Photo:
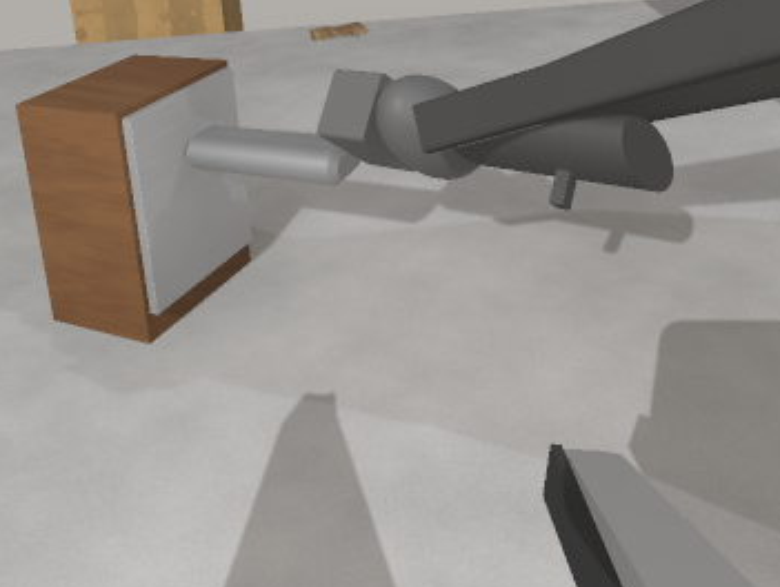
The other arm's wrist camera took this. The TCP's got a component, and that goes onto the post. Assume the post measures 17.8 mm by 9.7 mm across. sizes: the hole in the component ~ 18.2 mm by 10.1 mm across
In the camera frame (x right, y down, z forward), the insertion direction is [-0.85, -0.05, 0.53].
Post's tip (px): (349, 162)
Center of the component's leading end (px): (352, 118)
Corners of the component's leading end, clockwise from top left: (334, 67), (387, 103), (369, 165), (314, 133)
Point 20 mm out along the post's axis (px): (420, 170)
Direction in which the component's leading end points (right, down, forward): [-0.74, -0.07, 0.66]
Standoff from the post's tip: 3.9 mm
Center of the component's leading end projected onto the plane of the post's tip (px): (338, 116)

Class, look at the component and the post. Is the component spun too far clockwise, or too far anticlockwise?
clockwise

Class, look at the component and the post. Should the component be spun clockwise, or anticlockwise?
anticlockwise

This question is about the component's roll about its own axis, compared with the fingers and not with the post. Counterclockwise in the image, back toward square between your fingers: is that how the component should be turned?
Yes

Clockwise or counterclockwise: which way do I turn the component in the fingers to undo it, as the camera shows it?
counterclockwise

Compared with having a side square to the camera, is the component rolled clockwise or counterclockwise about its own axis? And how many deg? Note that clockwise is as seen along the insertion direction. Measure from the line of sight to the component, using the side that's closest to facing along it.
Clockwise, 16°

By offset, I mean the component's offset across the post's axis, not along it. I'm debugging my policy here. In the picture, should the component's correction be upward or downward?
Downward

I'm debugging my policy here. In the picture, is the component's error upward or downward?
Upward

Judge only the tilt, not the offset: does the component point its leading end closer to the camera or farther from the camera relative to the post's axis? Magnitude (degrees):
Farther, 10°

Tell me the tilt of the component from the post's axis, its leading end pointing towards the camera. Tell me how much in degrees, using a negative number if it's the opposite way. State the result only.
-10

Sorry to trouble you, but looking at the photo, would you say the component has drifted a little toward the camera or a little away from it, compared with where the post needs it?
toward

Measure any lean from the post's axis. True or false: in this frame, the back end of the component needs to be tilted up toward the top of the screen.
True

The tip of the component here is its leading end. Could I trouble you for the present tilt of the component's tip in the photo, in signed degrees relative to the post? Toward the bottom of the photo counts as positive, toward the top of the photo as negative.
-2°
